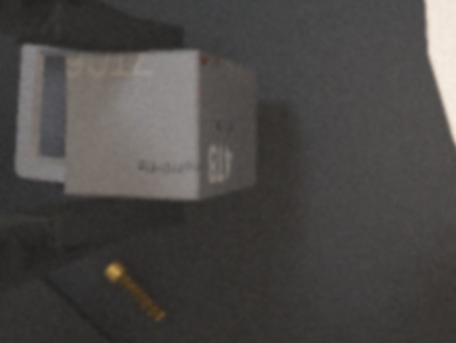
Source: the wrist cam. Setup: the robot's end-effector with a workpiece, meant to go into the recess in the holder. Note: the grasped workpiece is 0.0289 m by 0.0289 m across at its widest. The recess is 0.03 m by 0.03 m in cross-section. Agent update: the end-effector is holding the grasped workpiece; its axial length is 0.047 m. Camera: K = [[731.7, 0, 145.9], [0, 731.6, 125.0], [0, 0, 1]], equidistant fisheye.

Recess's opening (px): [81, 108]
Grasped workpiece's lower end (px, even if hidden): [202, 127]
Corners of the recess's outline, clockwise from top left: [40, 55], [131, 57], [125, 164], [34, 156]
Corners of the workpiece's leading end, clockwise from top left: [152, 75], [254, 72], [254, 182], [152, 179]
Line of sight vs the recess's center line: 29°
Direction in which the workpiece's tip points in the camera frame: [0.38, 0.01, 0.93]
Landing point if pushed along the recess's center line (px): [210, 127]
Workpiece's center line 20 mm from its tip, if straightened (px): [174, 126]
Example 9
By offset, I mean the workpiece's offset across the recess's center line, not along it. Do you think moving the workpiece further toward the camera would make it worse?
Yes
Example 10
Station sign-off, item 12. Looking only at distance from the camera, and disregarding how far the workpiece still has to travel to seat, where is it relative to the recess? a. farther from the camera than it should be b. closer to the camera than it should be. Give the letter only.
b
